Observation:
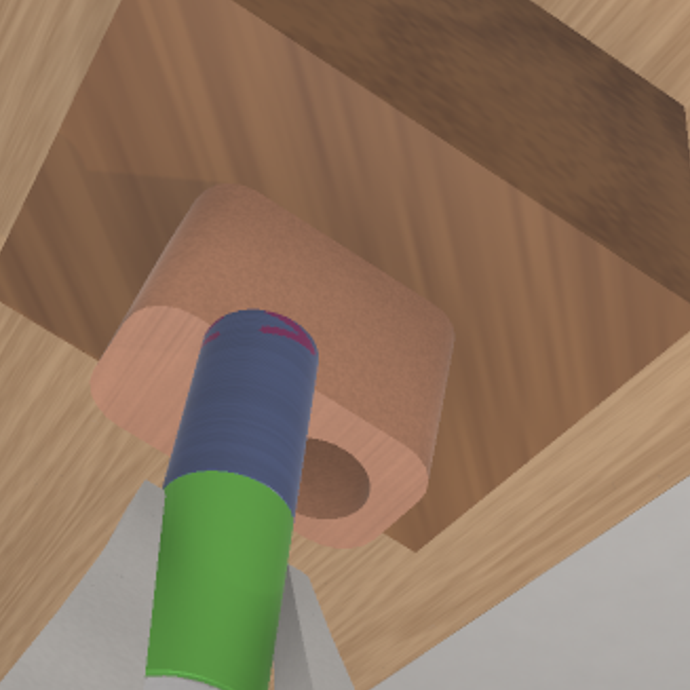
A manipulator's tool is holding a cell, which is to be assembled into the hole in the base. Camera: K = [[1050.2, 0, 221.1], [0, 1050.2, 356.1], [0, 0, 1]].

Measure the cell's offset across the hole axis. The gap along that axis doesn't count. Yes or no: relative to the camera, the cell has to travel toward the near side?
No
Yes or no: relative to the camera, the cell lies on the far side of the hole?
No
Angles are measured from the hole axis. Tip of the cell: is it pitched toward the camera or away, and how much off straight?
Toward, 2°
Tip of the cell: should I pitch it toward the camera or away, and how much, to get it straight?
Away, 2°
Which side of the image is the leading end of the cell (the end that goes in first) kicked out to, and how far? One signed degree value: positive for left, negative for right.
7°
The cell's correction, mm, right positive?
18 mm
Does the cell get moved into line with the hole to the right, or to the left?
right
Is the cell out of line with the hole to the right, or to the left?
left
